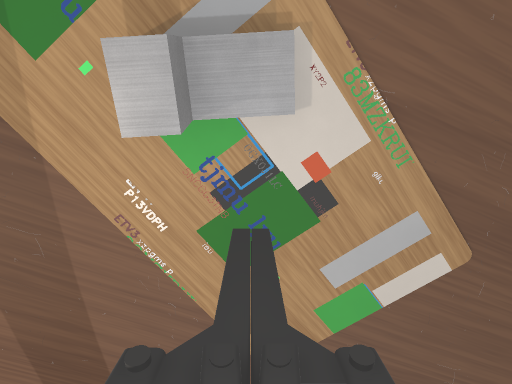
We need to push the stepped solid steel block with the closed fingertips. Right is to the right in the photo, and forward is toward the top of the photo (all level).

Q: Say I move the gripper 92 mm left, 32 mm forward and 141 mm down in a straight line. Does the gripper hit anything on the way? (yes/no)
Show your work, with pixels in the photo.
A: Path of the gripper's tip: (250, 255) to (116, 99)
Height above the table: 156 mm to 15 mm
After 124 mm, a finger hits the stepped solid steel block at (136, 106).
Answer: yes
